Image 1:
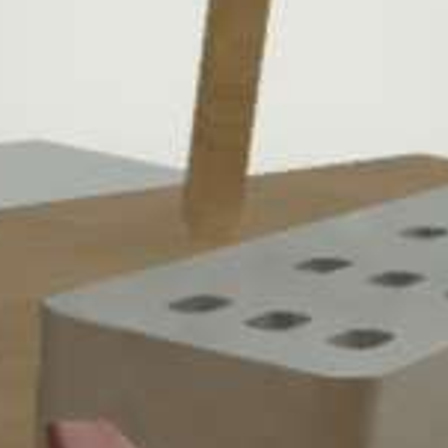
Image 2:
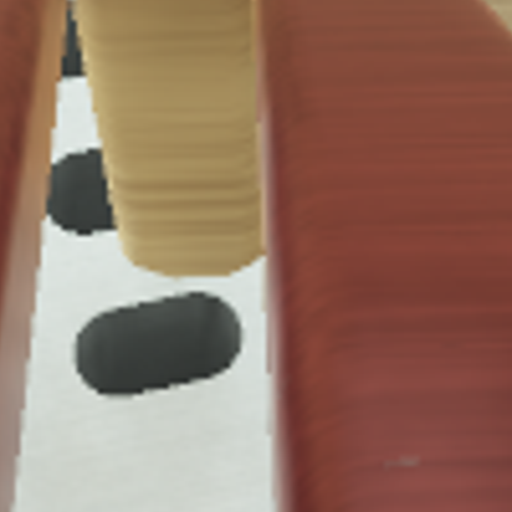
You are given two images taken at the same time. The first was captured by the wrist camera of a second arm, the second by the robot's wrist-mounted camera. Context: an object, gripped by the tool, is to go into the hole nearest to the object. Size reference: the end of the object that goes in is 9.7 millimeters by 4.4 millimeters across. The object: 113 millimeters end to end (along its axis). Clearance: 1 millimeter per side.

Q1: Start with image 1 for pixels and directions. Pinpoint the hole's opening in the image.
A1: (199,304)
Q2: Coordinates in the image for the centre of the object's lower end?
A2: (208,240)
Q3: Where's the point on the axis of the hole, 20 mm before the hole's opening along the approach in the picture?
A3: (213,152)
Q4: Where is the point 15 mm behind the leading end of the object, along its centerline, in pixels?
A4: (223,122)
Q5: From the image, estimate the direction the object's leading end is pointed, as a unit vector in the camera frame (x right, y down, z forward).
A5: [-0.09, 0.92, 0.38]
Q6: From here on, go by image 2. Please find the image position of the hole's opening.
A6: (158,344)
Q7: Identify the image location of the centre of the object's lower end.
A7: (197,258)
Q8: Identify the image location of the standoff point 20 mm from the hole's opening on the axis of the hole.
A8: (150,246)
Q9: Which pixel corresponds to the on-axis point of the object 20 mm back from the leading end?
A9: (183,137)
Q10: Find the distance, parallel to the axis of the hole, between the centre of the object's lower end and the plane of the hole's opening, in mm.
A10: 9.4 mm
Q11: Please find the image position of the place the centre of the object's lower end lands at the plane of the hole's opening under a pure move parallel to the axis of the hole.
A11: (199,302)
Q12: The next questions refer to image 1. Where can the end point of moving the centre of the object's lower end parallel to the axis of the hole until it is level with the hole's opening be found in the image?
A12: (201,311)
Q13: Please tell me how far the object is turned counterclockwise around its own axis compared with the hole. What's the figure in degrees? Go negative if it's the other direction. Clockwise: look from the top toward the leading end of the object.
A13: -11
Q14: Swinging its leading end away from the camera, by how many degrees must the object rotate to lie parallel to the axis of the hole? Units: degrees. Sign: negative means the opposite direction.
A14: 1
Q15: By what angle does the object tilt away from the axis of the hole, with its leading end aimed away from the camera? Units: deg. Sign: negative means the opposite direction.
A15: -1
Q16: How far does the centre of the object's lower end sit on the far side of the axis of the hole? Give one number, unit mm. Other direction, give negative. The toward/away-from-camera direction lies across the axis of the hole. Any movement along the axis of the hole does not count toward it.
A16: -4.0
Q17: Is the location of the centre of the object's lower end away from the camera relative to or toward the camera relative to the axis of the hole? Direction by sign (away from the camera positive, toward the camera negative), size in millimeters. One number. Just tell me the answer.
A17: -4.0
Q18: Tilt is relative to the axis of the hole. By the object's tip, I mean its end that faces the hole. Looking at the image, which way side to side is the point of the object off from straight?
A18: Left
